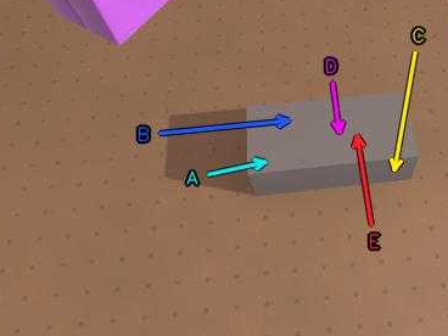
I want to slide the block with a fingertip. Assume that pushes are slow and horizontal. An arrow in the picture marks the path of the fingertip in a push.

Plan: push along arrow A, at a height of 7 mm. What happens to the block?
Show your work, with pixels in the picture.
The push goes from (209, 174) to (264, 162).
In the picture, it goes mostly right.
The center of mass is at (330, 143).
The push's line passes through the center of mass.
Pushing right, through the center of mass, slides it with almost no turn.
Answer: It slides along with almost no turn.
